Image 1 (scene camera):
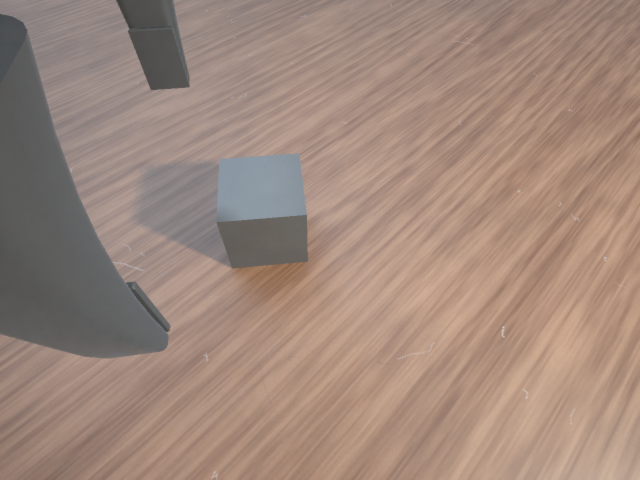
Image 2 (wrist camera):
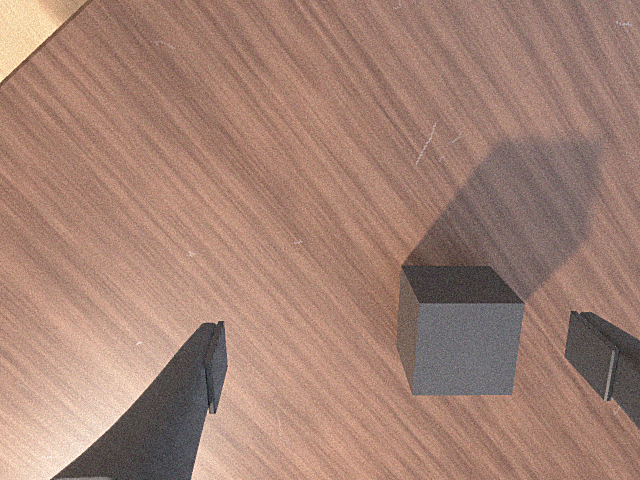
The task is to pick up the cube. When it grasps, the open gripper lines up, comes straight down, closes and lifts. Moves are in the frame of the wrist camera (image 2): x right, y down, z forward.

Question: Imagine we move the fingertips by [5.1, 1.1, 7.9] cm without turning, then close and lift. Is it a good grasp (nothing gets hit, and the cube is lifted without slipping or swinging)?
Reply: Yes

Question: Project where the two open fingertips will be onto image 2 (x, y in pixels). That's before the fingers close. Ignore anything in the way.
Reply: [376, 333] and [600, 327]

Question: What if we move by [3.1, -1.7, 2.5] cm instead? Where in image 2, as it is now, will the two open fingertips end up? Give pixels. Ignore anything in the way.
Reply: [334, 275] and [626, 268]

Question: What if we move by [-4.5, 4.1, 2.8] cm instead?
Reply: [105, 451] and [395, 442]

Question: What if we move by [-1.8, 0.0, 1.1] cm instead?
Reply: [173, 336] and [491, 327]

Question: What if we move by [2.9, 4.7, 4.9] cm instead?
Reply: [327, 442] and [584, 434]
